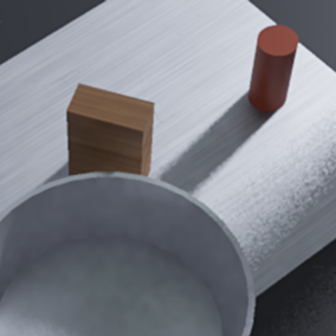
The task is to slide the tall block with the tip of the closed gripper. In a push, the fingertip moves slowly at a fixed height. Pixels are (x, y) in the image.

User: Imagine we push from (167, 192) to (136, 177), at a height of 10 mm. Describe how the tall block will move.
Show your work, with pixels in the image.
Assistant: In the image, it goes mostly left.
The center of mass is at (110, 141). Projected to the push's height, it's at (109, 165).
The push's line passes through the center of mass.
Pushing left, through the center of mass, slides it with almost no turn.
Answer: It slides along with almost no turn.
